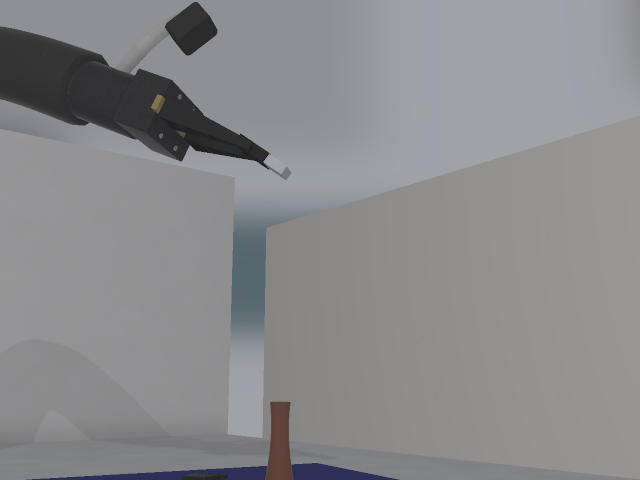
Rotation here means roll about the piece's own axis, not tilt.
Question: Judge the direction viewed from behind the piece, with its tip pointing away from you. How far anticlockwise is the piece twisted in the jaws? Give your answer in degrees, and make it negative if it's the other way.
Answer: 0
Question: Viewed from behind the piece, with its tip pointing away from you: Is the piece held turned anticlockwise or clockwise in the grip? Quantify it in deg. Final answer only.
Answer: 0°
